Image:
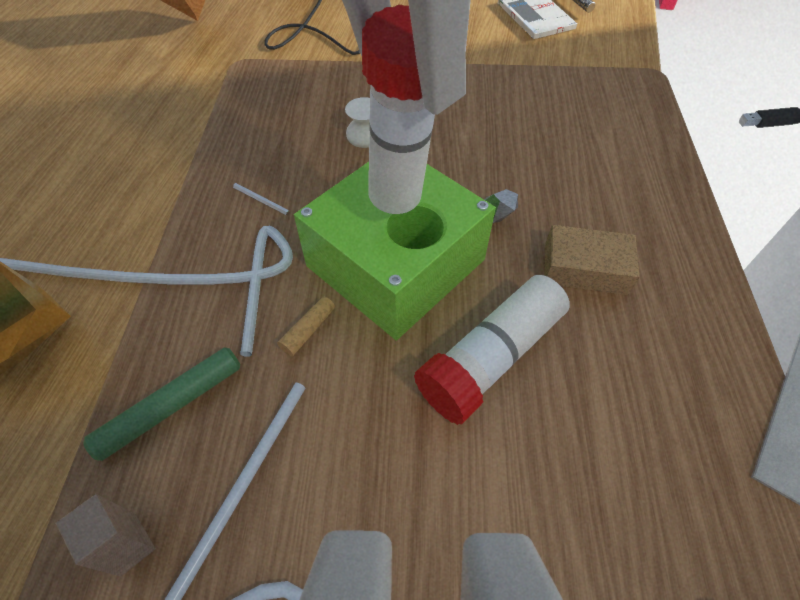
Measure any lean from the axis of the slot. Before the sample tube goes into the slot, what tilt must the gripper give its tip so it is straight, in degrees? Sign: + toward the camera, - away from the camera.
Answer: +7°
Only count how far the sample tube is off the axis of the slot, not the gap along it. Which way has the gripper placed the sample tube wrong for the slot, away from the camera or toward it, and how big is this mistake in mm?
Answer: Away from the camera, 3.2 mm.
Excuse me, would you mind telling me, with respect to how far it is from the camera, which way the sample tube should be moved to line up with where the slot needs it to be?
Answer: Nearer the camera
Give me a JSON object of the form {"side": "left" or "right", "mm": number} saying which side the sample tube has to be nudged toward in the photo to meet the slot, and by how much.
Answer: {"side": "right", "mm": 11.2}
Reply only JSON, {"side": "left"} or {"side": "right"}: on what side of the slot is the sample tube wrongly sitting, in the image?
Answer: {"side": "left"}
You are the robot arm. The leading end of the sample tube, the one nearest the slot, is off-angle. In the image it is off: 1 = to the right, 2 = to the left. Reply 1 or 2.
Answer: 2
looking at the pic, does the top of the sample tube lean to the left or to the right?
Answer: right
